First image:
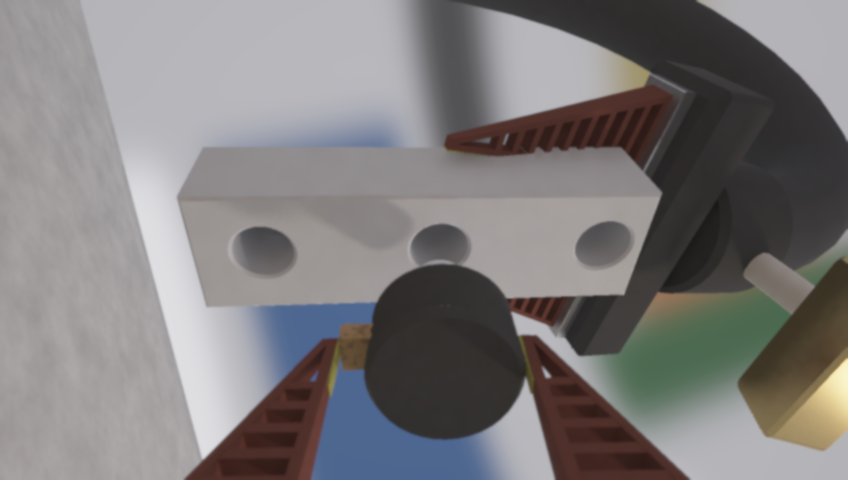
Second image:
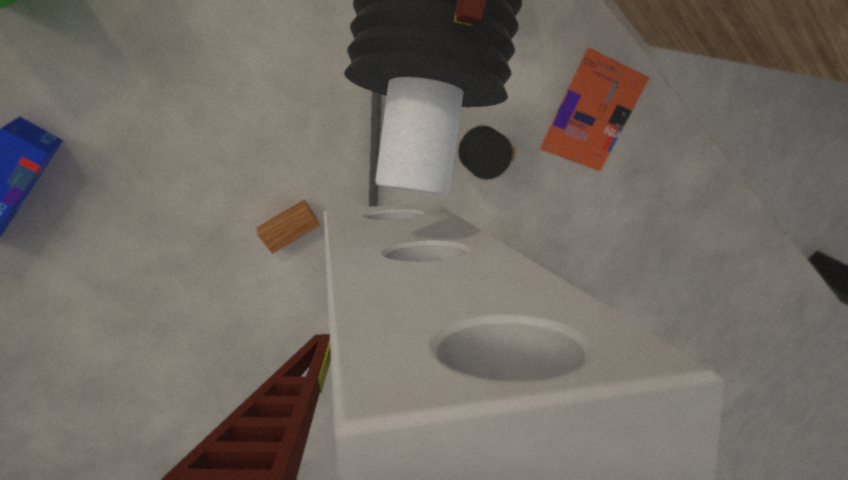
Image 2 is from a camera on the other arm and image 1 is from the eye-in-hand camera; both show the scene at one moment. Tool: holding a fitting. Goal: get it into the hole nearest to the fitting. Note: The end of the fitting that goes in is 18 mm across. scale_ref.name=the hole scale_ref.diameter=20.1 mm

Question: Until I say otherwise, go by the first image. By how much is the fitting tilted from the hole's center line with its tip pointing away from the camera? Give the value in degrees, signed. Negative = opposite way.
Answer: 13
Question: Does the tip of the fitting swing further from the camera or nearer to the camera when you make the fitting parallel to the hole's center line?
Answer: Nearer
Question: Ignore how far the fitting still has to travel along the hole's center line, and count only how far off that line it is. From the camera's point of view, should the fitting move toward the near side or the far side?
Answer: Toward the near side.
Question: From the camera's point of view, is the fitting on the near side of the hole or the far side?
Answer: The far side.
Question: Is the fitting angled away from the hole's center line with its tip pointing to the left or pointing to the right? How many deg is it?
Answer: Right, 3 degrees
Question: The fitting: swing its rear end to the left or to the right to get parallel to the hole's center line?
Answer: Right
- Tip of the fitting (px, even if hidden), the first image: [439, 283]
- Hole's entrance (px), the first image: [439, 249]
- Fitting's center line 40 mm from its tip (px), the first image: [444, 361]
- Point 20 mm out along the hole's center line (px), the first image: [447, 288]
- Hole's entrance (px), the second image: [425, 250]
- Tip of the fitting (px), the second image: [411, 189]
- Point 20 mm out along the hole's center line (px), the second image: [422, 168]
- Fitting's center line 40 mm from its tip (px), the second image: [435, 21]
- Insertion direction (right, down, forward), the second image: [0.04, 0.97, 0.22]
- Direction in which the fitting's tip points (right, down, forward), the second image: [-0.14, 0.99, 0.08]
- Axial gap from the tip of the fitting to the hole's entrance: 15 mm
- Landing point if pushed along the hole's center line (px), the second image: [414, 249]
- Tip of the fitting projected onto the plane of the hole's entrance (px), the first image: [434, 255]
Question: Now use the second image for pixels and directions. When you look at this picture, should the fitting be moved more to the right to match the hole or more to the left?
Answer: right
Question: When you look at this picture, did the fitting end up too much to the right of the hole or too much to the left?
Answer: left
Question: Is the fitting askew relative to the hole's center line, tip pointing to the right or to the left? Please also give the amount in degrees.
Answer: Left, 11 degrees
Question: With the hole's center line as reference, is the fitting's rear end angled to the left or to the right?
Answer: Right
